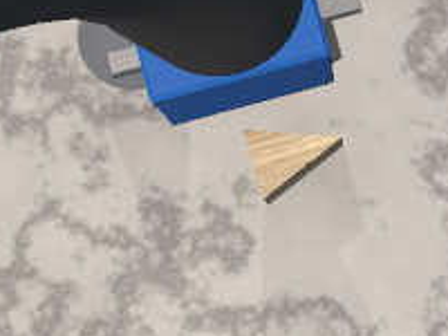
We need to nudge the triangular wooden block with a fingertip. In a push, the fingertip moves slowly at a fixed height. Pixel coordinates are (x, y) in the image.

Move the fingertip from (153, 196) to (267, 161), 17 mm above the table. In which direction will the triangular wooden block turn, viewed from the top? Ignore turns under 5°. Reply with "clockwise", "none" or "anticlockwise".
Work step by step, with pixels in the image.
In the image, it goes mostly right.
The center of mass is at (284, 159).
The push's line passes through the center of mass.
Pushing right, through the center of mass, slides it with almost no turn.
Answer: none
